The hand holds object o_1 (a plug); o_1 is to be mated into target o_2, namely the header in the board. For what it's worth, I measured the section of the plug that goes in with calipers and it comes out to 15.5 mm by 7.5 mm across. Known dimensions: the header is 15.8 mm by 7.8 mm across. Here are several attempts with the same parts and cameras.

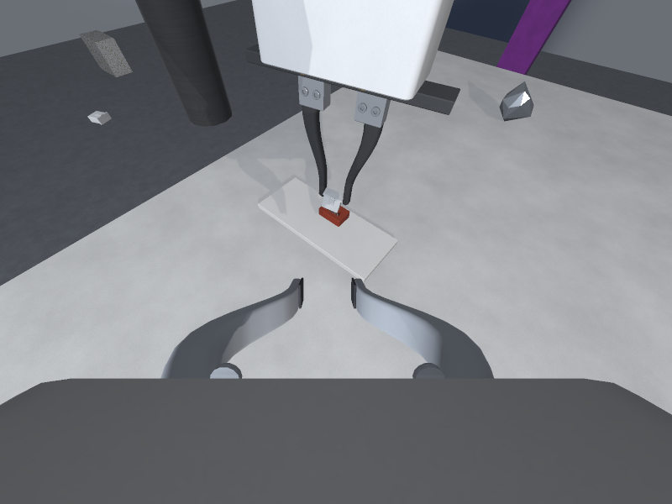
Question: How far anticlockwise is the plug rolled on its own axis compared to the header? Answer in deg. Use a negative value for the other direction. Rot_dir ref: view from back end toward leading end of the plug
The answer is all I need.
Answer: 19

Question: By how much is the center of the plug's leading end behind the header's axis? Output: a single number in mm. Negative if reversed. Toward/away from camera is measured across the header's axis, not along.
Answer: -5.1

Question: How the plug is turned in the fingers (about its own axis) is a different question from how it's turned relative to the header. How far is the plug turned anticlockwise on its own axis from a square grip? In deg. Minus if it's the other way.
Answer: 6
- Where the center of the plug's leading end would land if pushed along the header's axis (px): x=330, y=213
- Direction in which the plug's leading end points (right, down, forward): [-0.18, 0.47, 0.86]

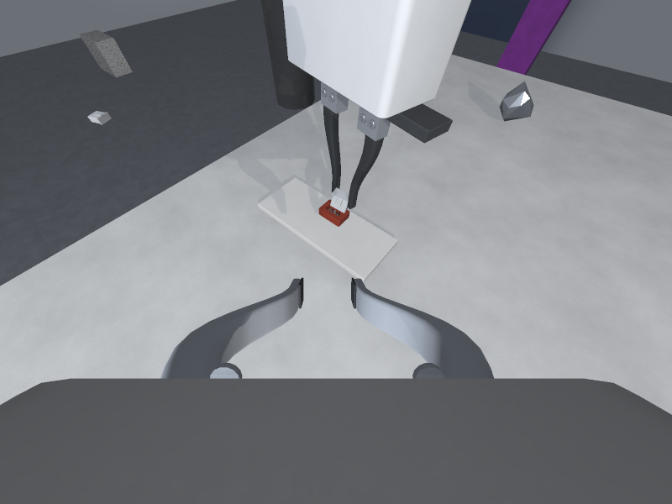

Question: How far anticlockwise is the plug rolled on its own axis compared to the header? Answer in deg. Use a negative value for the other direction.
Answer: 11

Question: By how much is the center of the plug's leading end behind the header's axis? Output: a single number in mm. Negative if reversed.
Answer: 0.9

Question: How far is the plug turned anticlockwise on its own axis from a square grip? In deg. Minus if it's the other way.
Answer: 24
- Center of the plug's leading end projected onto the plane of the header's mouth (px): x=338, y=209
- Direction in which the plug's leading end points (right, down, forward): [-0.16, 0.43, 0.89]

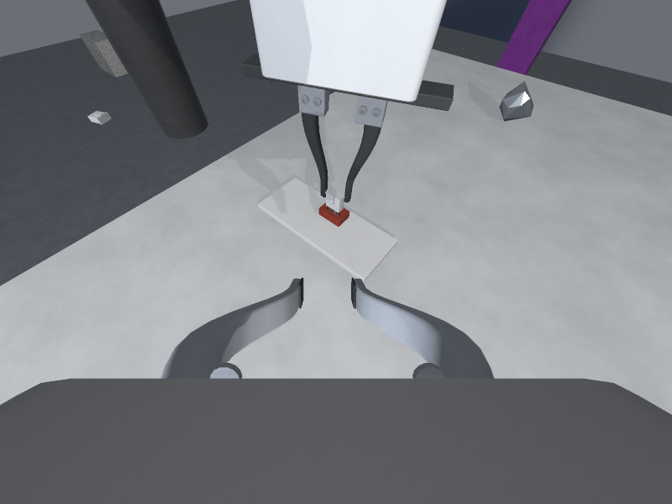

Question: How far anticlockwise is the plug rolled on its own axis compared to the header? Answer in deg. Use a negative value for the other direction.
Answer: 0

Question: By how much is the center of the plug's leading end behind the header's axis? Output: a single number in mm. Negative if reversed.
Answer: -0.1

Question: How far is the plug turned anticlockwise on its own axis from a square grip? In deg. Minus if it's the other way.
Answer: -23
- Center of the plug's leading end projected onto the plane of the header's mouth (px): x=334, y=209
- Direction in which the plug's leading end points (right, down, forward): [-0.02, 0.53, 0.85]

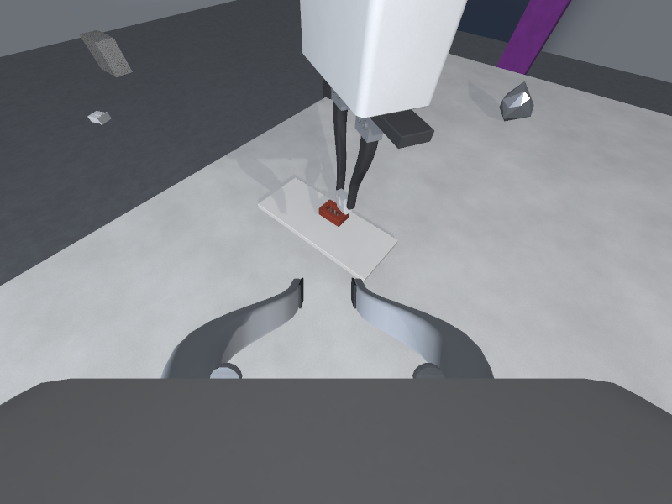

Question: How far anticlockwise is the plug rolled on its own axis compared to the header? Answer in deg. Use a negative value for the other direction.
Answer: -22

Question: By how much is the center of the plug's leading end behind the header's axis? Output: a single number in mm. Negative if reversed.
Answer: -2.1

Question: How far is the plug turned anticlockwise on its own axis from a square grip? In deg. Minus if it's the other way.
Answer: 7
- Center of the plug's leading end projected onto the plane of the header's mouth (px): x=344, y=212
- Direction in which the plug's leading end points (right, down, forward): [0.17, 0.66, 0.73]

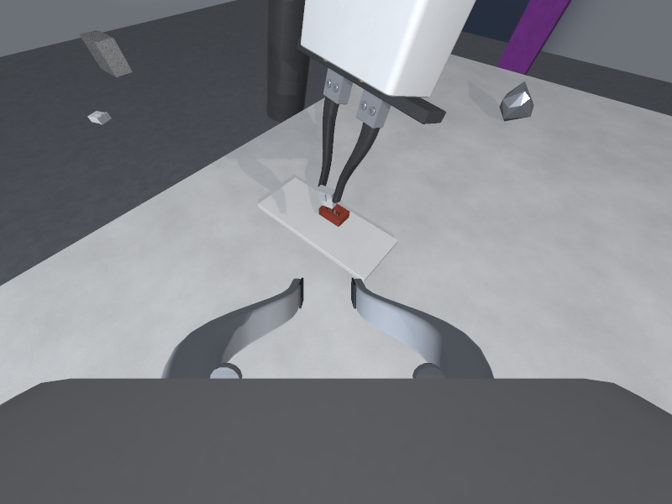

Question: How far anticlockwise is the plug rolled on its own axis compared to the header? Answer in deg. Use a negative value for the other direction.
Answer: 5

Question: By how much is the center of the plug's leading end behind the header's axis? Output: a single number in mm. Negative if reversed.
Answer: 4.6

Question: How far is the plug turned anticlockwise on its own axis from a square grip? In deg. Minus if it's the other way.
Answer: 19
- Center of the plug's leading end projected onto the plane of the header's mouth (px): x=327, y=205
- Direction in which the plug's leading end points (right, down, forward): [0.10, 0.57, 0.81]

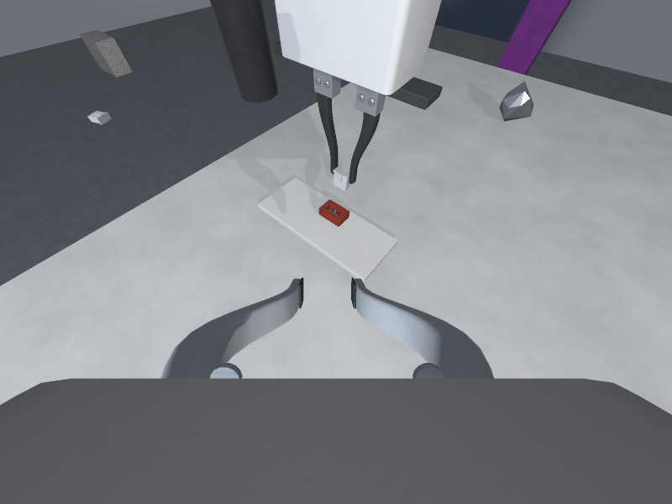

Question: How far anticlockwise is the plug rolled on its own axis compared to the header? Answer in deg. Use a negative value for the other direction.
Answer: 1

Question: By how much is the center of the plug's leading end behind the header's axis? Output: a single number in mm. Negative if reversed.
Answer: 32.6

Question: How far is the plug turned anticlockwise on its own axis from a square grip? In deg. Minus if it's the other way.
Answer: 0
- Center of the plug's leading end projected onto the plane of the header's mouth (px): x=340, y=186
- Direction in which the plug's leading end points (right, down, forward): [-0.07, 0.58, 0.81]

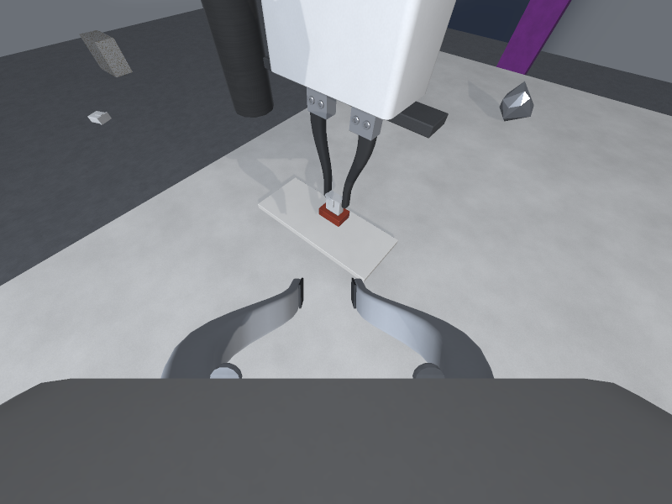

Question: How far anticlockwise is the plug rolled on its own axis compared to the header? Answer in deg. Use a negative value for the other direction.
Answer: 0

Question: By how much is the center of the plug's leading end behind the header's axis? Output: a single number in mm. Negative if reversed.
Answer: 0.0

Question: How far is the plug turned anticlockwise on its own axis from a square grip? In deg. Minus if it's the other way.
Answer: 0
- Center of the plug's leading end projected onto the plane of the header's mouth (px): x=334, y=209
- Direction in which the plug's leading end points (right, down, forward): [-0.02, 0.53, 0.85]

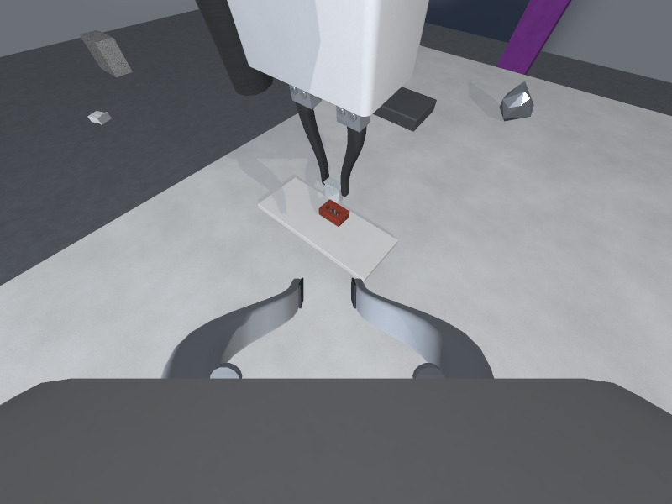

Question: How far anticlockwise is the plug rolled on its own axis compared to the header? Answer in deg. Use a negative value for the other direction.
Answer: 0

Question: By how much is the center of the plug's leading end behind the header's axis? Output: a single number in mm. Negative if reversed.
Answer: 5.7

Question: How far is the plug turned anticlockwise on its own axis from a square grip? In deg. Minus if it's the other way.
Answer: 1
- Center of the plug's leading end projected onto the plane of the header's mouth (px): x=333, y=205
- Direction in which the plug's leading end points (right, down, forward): [-0.02, 0.53, 0.85]
